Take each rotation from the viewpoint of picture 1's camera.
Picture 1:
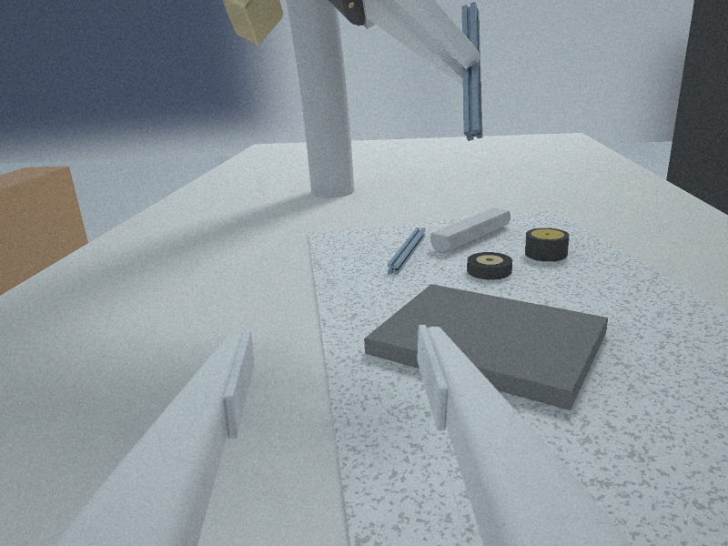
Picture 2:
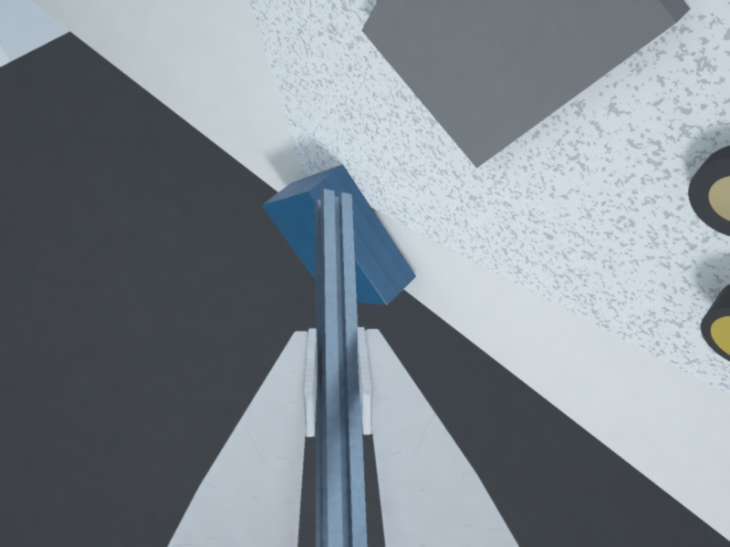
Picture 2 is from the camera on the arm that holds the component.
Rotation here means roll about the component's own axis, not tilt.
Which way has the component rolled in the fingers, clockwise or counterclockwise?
counterclockwise
